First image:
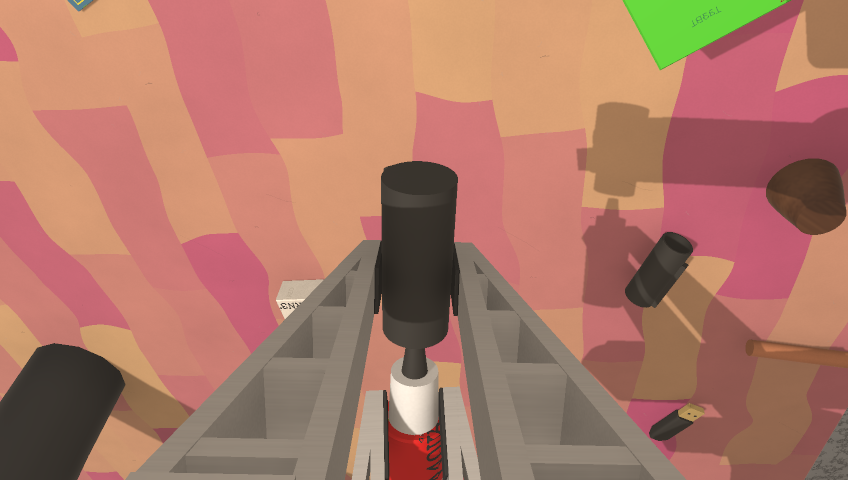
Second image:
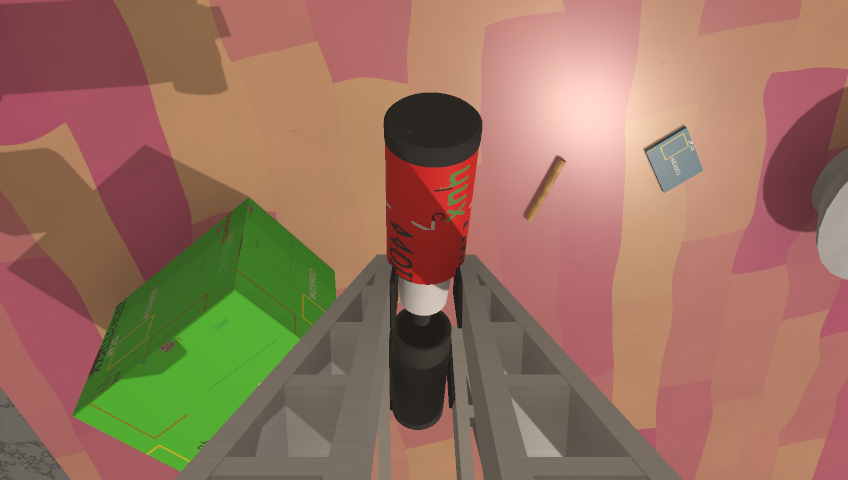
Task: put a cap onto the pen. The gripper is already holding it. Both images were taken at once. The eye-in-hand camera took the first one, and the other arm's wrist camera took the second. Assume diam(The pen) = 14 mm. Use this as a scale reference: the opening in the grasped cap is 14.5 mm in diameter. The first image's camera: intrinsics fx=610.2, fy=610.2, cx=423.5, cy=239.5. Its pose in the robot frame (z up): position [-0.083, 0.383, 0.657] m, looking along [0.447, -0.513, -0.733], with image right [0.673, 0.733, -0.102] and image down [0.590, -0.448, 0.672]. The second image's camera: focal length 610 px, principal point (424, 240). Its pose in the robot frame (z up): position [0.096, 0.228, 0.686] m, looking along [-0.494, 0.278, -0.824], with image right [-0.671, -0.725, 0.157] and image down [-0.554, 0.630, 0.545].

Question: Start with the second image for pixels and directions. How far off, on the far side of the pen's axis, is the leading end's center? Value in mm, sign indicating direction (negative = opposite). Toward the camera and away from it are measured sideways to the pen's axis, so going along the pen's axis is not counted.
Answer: 0.0
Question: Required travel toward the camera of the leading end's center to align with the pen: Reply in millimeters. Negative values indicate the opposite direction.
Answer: 0.0
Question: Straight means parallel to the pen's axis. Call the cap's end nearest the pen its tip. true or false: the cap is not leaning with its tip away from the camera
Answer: false
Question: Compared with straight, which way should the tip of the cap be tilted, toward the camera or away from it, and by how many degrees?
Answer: Toward the camera, 3°
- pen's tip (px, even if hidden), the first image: (415, 337)
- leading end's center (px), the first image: (415, 327)
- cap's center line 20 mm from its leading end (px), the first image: (417, 262)
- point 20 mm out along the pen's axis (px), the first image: (416, 271)
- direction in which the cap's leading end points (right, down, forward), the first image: [-0.03, 0.85, 0.53]
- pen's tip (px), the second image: (422, 319)
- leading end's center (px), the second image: (421, 326)
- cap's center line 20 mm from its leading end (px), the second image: (419, 367)
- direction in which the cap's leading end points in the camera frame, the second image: [0.04, -0.72, -0.69]
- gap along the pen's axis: 3.3 mm
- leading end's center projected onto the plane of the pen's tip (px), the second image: (422, 319)
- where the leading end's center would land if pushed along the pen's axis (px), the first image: (415, 337)
